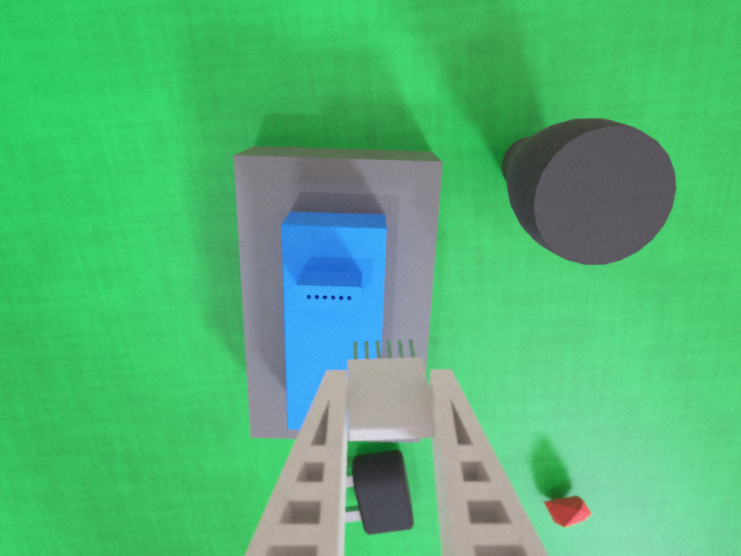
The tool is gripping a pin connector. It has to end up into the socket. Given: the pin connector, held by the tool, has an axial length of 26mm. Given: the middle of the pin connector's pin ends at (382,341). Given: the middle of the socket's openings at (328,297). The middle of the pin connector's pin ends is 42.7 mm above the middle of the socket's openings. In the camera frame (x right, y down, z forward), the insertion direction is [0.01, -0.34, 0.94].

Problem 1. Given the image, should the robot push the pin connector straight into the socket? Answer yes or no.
No. Swing the pin connector's tail end 4° left and 15° to the near side, pivoting on its leading end. Twist it 2° clockwise, as seen from its tail end. Shift the pin connector 15.3 mm left and 8.2 mm to the far side. Then guide it straight in.
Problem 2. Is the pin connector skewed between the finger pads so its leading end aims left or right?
Left
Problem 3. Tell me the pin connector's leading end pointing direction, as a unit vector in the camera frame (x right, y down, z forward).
[-0.04, -0.57, 0.82]
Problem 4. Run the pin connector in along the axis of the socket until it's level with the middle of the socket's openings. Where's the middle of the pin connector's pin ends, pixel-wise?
(379,277)
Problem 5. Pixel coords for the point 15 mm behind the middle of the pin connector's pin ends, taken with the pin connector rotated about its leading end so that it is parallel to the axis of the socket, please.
(384,376)
